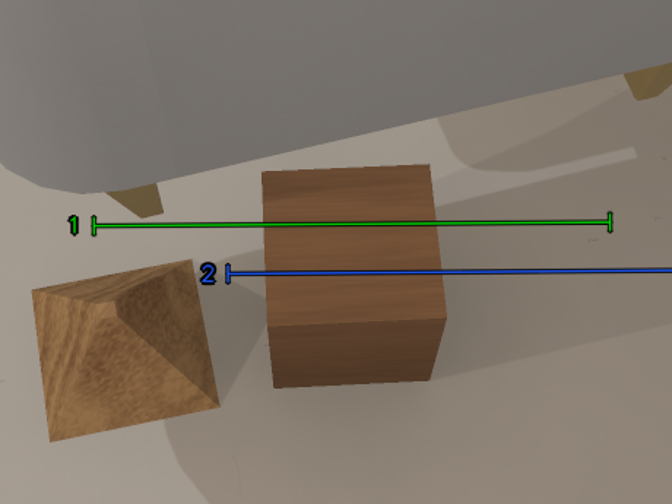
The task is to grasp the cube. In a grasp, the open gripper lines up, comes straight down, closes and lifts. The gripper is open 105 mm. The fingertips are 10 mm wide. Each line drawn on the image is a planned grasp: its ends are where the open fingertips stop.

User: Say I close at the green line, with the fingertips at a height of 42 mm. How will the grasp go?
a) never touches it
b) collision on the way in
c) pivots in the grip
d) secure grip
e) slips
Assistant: a
